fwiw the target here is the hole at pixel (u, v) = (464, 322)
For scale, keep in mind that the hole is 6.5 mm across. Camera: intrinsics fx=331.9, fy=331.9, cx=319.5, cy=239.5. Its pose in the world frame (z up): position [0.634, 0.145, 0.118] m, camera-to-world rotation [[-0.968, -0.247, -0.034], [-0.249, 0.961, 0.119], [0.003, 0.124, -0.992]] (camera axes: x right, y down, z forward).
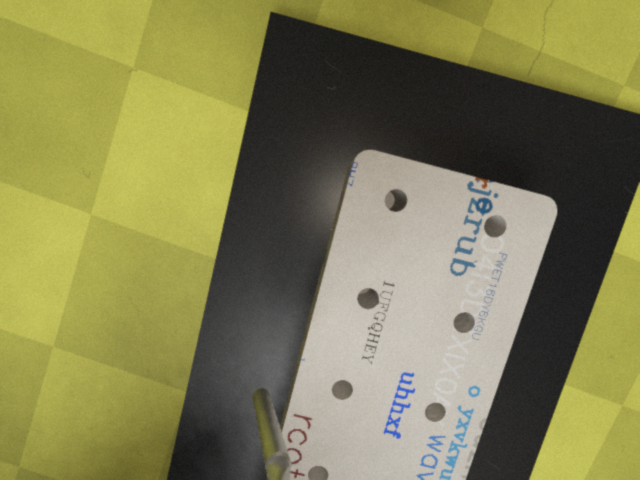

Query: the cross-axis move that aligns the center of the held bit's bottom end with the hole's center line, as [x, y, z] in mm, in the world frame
[-52.6, -29.7, 0.0]
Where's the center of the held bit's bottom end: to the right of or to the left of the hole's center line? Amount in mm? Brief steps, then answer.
Leading end at (260, 396), hole at (464, 322)
Gap along the axis ≈ 11.8 mm
Pushed straight in, it lands at (267, 372)
Its miss has a component of 202.7 px to the left
Scale that way ≈ 3.36 px/mm
Offset = 202.7 / 3.36 = 60.3 mm
=> Left, 60.3 mm
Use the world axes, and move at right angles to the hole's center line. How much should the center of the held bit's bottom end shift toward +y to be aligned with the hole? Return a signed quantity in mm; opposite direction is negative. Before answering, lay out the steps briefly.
Move to the right ≈ 60.4 mm, along [-0.85, -0.52, 0.00]
Move away from the viewer ≈ 2.3 mm, along [-0.52, 0.85, 0.00]
y: 60.4 × -0.52 + 2.3 × 0.85 = -29.5 mm
=> -29.5
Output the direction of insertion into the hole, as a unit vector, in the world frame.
[0.00, 0.00, -1.00]
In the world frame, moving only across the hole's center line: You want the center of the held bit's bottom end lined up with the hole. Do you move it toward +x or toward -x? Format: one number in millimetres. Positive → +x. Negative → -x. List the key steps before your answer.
Move to the right ≈ 60.4 mm, along [-0.85, -0.52, 0.00]
Move away from the viewer ≈ 2.3 mm, along [-0.52, 0.85, 0.00]
x: 60.4 × -0.85 + 2.3 × -0.52 = -52.5 mm
=> -52.5
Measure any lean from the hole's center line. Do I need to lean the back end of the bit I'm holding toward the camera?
No.
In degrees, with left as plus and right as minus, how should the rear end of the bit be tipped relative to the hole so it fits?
+18°
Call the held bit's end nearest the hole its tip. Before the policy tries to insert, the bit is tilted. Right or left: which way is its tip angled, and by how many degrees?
Left, 18 degrees
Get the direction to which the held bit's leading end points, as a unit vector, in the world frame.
[0.23, 0.21, -0.95]
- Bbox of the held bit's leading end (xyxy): [253, 389, 267, 403]
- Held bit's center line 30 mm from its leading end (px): (279, 468)
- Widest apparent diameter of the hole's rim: 22 px
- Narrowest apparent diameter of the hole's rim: 21 px
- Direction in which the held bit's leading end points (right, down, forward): [-0.28, 0.02, 0.96]
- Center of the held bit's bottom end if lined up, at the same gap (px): (483, 339)
